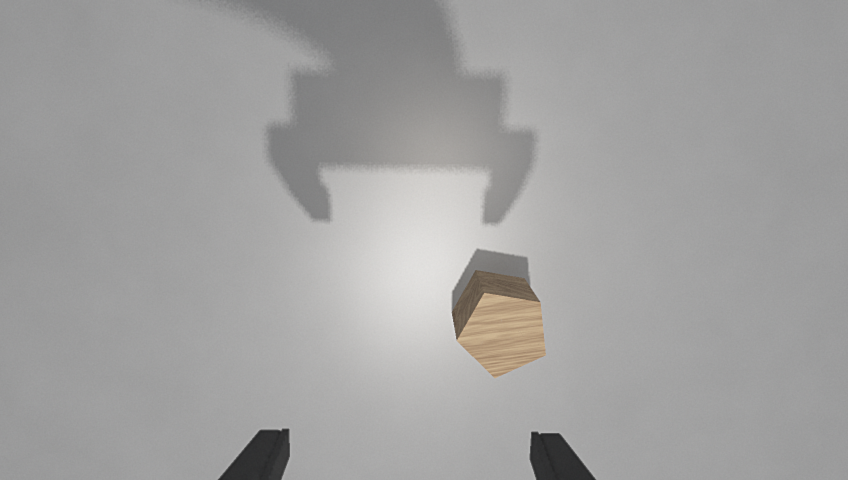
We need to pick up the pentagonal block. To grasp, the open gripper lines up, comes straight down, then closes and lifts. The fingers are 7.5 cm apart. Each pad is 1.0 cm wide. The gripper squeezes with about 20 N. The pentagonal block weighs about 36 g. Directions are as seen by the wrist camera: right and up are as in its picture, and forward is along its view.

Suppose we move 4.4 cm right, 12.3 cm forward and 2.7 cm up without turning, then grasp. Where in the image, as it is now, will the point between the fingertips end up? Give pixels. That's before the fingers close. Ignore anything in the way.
(498, 309)

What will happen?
It's held firmly, and lifts cleanly.

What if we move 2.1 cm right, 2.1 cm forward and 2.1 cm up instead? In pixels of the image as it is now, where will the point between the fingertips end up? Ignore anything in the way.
(473, 363)

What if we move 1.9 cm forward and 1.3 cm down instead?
(411, 462)
